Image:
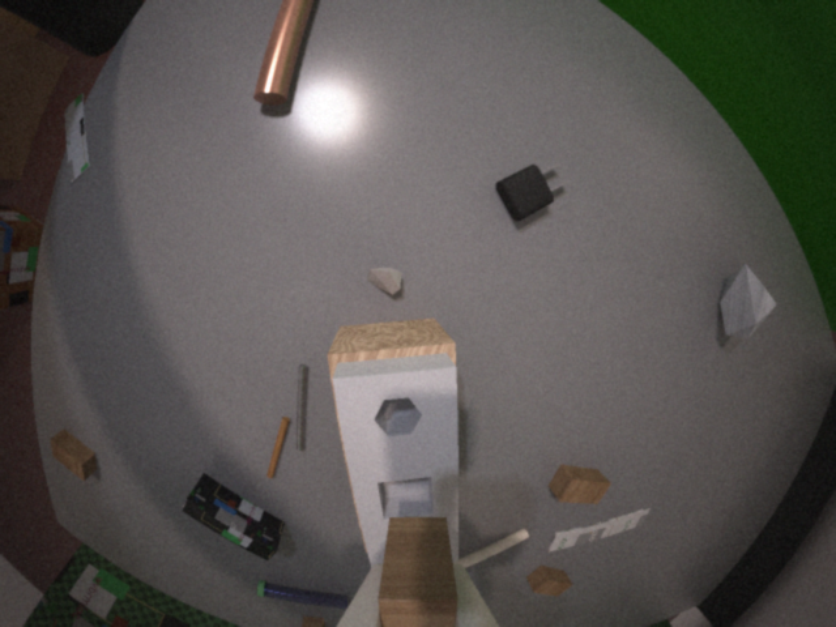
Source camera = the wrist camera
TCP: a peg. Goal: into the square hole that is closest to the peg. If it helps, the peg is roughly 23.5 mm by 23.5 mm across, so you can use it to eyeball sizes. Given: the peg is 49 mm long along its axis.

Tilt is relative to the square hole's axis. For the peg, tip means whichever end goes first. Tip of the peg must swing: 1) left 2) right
1
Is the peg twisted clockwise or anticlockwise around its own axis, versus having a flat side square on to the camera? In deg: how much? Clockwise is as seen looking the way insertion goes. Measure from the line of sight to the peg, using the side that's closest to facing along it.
0°
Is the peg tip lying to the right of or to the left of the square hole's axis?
right
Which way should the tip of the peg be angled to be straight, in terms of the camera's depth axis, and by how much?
Toward the camera, 12°
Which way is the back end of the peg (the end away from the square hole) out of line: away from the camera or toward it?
Toward it
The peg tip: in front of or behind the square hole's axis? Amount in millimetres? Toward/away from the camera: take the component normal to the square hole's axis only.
behind, 0.9 mm
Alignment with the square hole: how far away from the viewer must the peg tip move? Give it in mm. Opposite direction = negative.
-0.9
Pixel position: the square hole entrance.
(406, 499)
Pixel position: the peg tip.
(418, 537)
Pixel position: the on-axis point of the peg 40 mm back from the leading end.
(418, 603)
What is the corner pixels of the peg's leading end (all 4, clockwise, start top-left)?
(391, 517), (444, 517), (443, 555), (392, 555)
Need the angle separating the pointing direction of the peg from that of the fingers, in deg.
0°
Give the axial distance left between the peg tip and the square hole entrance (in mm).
26.0 mm
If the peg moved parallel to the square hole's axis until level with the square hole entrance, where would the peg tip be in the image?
(411, 500)
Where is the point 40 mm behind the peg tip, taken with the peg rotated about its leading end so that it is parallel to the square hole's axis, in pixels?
(432, 614)
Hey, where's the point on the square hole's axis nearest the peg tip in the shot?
(412, 537)
